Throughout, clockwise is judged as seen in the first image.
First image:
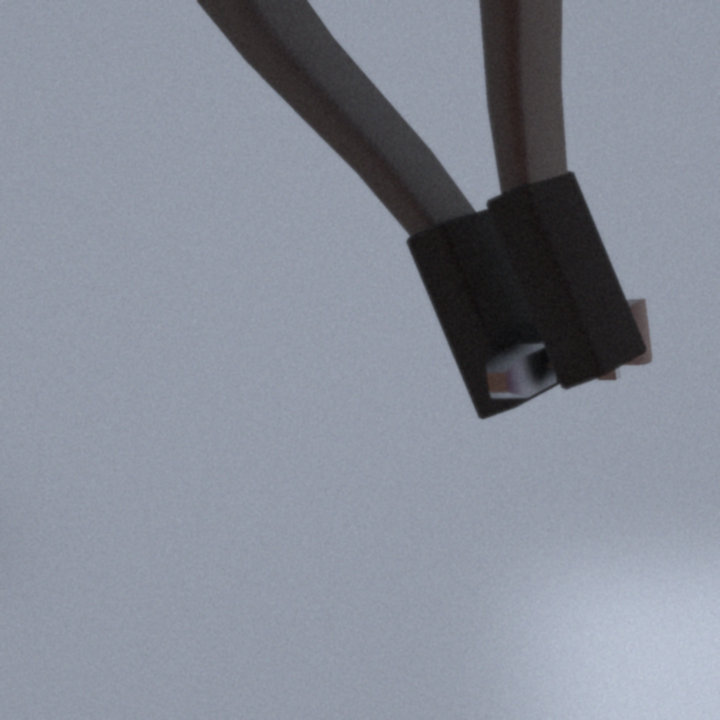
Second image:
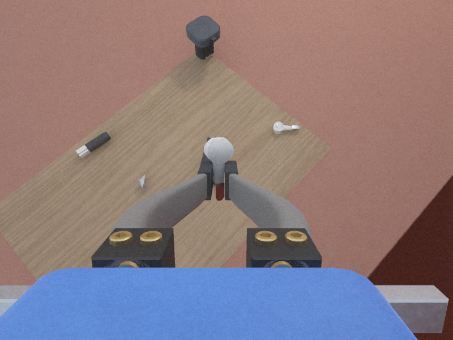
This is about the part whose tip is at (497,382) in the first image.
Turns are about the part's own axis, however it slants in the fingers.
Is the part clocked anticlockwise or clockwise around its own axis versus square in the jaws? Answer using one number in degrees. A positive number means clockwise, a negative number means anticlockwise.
+16.8
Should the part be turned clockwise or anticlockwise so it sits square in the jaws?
Anticlockwise
